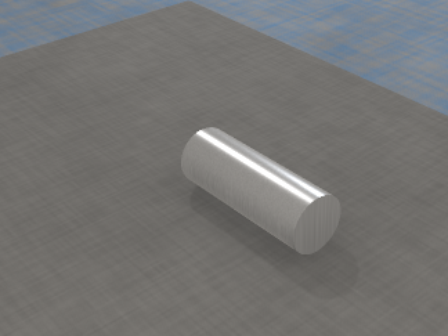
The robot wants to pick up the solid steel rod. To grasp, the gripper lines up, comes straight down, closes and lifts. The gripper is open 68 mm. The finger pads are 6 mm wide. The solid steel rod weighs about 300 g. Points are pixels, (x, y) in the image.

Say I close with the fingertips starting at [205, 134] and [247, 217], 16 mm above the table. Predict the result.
It slips out as the fingers close.
